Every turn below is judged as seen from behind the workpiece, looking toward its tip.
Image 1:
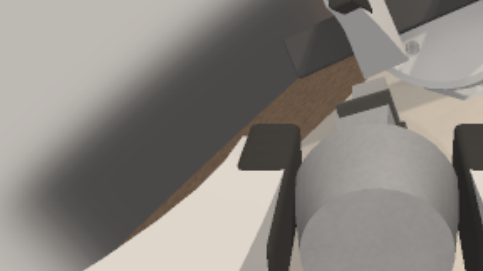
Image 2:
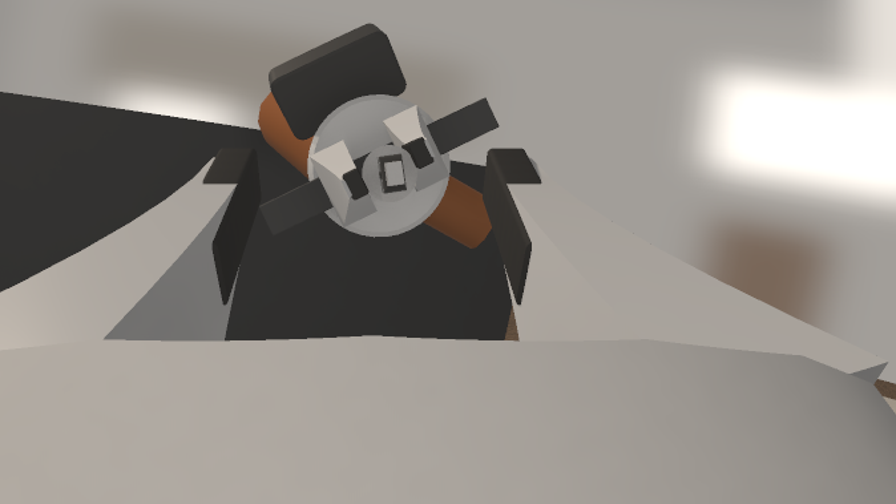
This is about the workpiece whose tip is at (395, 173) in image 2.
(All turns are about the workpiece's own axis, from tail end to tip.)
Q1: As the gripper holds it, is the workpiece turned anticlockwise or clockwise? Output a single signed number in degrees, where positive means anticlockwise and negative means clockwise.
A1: +17

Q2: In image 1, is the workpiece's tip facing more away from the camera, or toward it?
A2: Away

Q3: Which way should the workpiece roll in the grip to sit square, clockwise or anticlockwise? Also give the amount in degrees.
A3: Clockwise, 17°

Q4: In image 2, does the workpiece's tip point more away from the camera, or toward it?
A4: Toward
